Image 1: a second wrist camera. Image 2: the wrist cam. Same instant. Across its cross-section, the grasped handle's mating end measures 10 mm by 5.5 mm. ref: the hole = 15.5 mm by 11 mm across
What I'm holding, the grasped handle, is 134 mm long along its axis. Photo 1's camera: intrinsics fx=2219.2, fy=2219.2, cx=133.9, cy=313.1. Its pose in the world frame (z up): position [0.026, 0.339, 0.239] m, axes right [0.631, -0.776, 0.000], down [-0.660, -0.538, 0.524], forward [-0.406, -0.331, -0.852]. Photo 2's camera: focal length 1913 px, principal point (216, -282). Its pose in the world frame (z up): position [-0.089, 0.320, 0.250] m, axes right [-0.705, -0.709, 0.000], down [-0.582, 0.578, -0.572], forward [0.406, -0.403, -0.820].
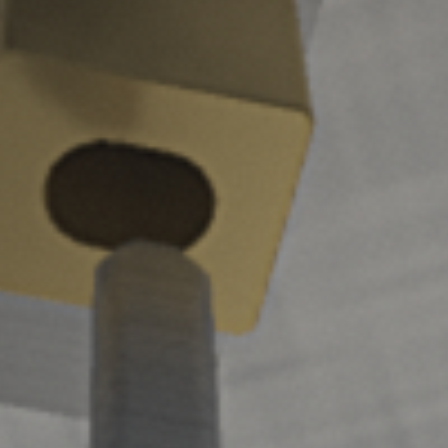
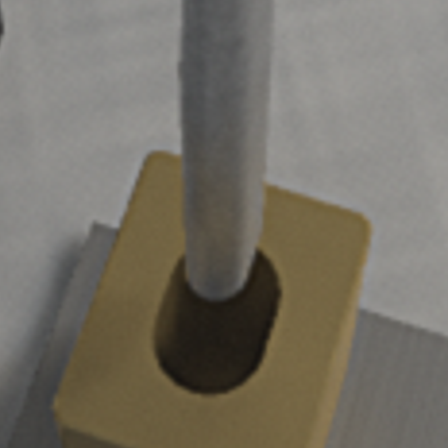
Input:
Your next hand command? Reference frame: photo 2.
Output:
It's lined up and straight, so guide it straight in.
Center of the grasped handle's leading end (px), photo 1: (152, 259)
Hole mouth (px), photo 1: (129, 200)
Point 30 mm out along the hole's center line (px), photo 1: (129, 386)
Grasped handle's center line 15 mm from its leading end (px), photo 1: (153, 354)
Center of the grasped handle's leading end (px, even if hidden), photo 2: (224, 261)
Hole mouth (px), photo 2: (217, 314)
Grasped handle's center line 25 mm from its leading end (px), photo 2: (225, 157)
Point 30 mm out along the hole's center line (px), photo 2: (217, 200)
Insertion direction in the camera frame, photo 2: [0.00, 0.57, 0.82]
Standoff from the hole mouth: 10 mm
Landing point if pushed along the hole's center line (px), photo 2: (224, 295)
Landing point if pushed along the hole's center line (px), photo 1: (151, 204)
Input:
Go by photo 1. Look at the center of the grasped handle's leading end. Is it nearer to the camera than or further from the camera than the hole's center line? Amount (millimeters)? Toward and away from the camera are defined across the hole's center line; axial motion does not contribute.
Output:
0 mm
